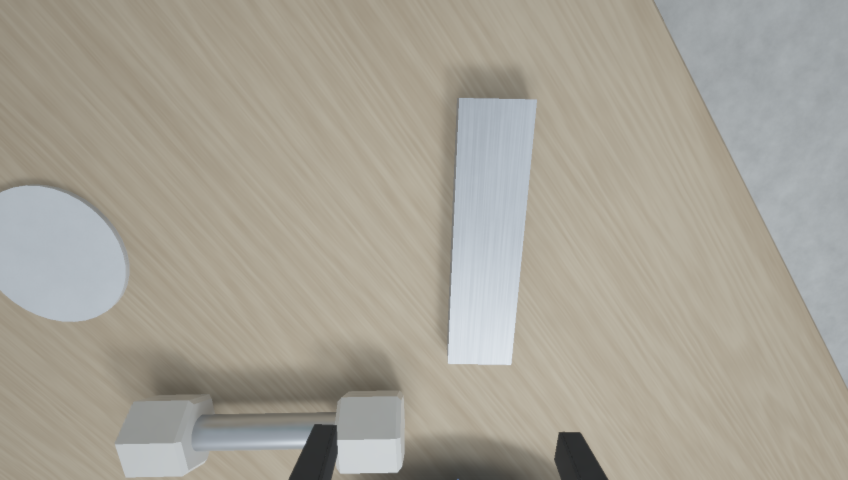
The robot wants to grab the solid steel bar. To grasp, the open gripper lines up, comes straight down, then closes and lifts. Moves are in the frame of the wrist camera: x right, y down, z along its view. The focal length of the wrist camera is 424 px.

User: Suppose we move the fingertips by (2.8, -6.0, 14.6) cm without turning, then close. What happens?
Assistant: It's held firmly, and lifts cleanly.
